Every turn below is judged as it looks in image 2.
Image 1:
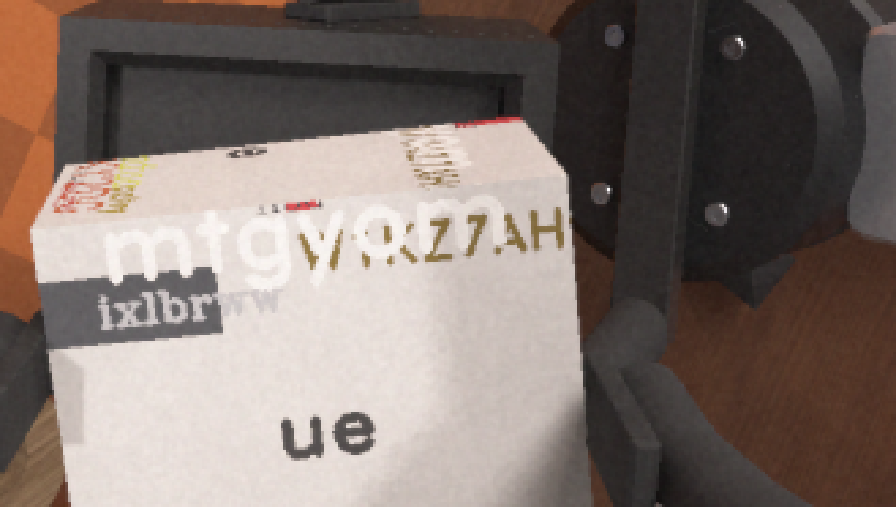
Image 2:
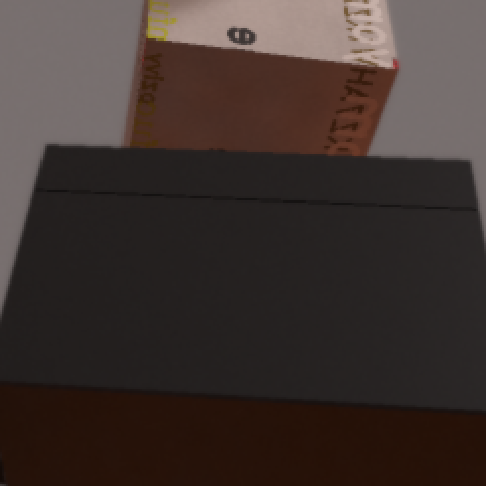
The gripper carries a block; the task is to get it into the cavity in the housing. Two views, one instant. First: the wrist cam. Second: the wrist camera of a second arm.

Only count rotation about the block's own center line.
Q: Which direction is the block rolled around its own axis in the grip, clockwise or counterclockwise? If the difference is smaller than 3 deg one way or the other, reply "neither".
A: clockwise
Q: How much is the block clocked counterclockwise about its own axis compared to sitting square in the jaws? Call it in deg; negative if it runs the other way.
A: -9.3
